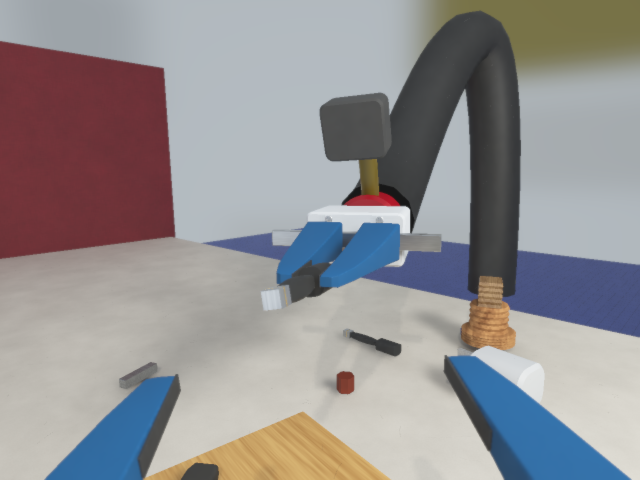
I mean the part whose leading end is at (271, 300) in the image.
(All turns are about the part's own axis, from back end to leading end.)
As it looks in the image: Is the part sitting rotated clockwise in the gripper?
No

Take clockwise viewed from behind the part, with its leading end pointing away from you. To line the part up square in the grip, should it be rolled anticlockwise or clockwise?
Anticlockwise

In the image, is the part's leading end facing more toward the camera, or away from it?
Toward

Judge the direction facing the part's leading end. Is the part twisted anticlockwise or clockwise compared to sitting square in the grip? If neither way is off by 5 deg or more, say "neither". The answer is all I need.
Anticlockwise
